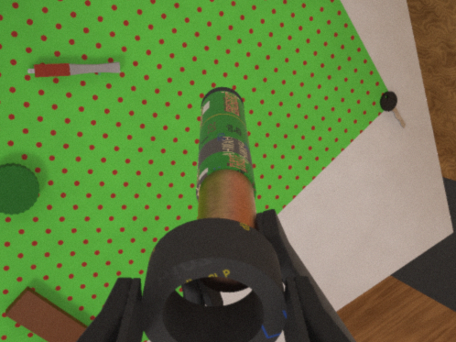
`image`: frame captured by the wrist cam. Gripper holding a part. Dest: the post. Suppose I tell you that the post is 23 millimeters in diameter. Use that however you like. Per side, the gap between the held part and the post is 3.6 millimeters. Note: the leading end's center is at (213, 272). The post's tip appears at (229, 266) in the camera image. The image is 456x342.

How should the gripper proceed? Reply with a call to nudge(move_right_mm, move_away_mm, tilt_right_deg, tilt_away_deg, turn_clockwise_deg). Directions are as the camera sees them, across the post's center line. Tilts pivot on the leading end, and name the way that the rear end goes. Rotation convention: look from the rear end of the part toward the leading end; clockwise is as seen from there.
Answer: nudge(5.2, -0.5, 0, -1, 0)
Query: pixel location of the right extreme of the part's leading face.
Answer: (279, 270)
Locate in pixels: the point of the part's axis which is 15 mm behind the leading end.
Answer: (213, 304)
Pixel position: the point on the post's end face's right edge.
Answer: (263, 265)
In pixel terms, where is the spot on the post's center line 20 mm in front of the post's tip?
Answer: (231, 308)
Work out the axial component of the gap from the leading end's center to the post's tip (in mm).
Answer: 2.3
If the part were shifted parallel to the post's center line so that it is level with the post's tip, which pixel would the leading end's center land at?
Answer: (213, 267)
